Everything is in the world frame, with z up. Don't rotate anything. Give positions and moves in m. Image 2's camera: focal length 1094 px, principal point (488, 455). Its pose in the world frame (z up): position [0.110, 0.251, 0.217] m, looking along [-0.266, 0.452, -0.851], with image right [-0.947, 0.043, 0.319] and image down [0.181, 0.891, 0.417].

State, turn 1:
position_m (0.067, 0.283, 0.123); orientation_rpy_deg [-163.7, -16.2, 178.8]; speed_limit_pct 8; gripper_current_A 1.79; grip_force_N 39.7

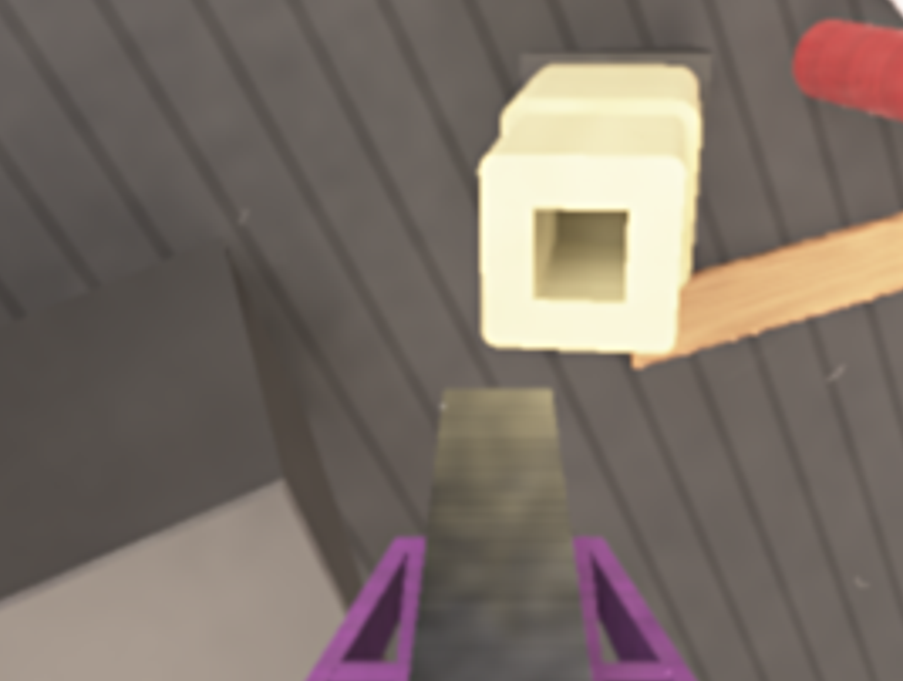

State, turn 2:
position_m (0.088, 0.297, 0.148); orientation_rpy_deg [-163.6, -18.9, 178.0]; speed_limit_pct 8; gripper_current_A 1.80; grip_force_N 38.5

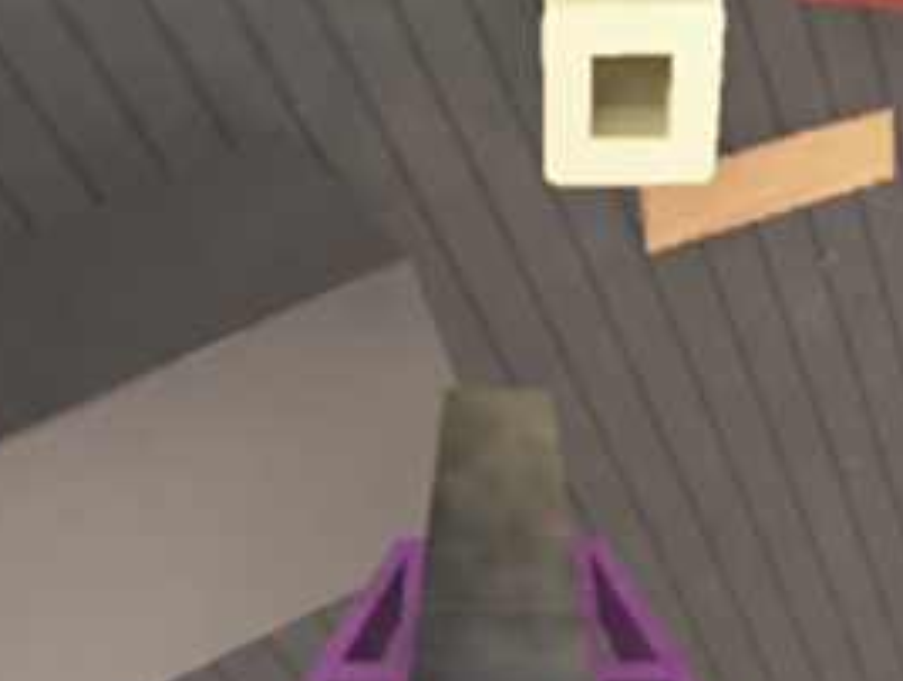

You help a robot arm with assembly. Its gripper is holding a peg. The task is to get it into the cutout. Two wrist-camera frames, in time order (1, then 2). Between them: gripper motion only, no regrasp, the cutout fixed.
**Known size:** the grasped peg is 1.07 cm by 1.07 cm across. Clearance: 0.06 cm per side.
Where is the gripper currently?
(0.088, 0.297, 0.148)

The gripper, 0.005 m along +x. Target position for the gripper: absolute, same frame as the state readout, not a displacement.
(0.093, 0.297, 0.148)

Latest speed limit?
8%
